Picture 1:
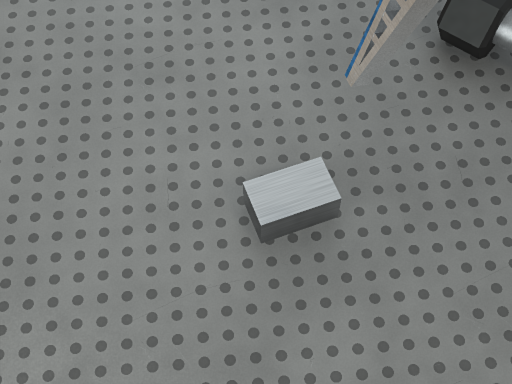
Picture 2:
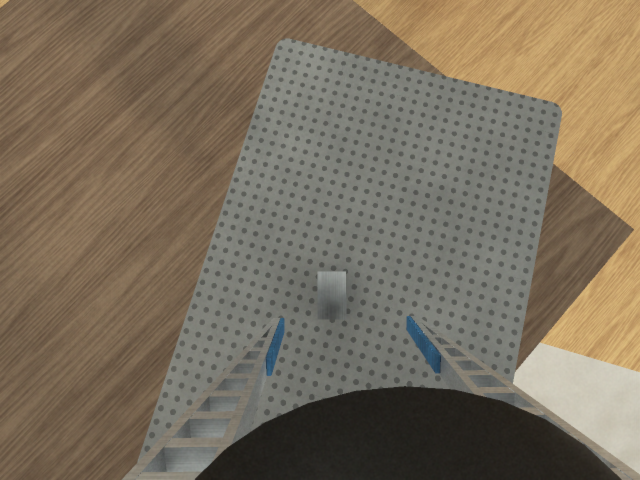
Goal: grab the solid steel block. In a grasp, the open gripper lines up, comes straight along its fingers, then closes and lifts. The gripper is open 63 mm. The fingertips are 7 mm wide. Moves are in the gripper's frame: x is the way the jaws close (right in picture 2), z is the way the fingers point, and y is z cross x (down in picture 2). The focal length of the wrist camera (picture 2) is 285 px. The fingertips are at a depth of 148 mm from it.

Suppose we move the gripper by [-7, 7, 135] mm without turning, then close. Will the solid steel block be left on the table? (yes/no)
no
